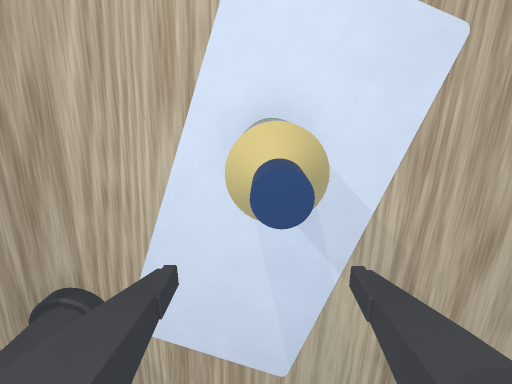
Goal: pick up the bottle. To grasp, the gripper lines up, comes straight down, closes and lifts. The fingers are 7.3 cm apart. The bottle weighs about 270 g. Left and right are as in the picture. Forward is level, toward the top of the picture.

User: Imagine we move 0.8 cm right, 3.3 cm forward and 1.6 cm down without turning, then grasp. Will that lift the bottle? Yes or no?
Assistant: Yes
